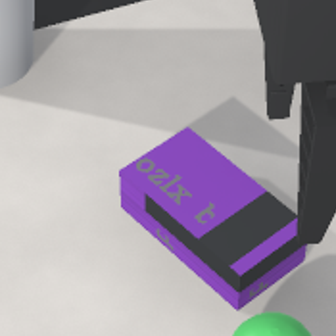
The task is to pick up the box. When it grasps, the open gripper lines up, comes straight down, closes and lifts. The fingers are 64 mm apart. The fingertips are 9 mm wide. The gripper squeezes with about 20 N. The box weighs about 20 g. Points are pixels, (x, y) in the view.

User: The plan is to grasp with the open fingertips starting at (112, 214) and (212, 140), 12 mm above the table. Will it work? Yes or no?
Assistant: Yes
